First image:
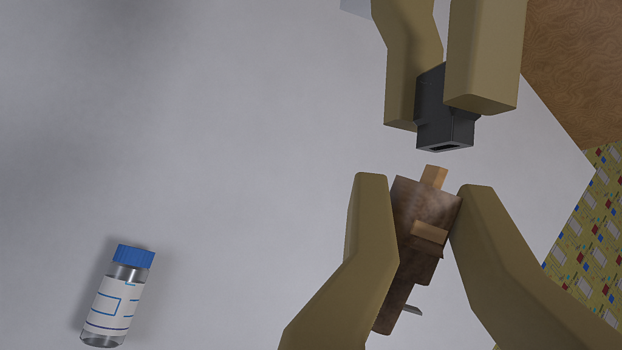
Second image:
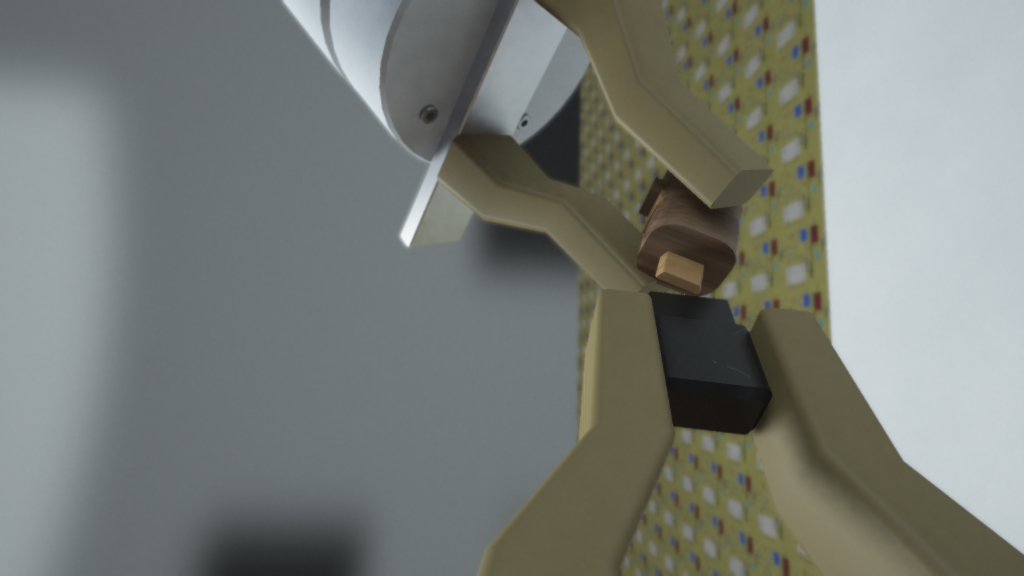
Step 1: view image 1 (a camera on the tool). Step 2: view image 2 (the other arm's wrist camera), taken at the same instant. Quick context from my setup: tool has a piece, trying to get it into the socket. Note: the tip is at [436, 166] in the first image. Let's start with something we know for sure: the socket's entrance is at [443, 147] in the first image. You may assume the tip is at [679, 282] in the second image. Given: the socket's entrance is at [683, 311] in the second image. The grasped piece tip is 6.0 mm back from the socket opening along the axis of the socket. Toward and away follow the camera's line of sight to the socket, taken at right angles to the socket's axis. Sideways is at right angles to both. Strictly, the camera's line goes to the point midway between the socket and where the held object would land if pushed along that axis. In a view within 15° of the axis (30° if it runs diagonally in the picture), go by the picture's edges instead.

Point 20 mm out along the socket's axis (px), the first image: [438, 216]
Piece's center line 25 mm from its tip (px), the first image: [403, 247]
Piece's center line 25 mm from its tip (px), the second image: [696, 206]
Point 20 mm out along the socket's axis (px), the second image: [668, 251]
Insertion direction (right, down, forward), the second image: [-0.10, 0.61, -0.78]
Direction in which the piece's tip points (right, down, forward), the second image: [-0.35, 0.68, -0.64]
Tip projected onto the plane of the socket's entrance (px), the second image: [684, 302]
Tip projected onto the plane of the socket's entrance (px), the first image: [437, 145]
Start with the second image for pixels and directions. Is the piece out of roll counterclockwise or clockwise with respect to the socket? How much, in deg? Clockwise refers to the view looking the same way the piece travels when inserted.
Counterclockwise, 9 deg
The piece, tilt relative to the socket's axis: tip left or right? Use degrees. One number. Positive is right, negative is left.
-17
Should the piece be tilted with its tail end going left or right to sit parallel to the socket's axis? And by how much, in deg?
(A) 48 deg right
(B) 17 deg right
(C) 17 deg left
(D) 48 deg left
C
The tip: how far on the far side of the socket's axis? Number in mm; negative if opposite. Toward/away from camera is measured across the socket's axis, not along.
-2.2
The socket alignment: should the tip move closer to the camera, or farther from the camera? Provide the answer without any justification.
Farther
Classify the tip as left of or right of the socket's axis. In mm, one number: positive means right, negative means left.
0.6
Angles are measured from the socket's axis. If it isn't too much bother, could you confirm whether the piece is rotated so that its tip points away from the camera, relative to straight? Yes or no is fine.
Yes
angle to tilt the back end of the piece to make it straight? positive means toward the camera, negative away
-3°
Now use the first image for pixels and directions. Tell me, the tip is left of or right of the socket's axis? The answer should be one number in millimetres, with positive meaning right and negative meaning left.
-1.4
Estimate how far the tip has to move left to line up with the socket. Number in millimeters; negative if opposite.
-1.4
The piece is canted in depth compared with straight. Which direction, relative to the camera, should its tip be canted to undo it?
Away from the camera
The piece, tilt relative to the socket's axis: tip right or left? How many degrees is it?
Right, 17 deg
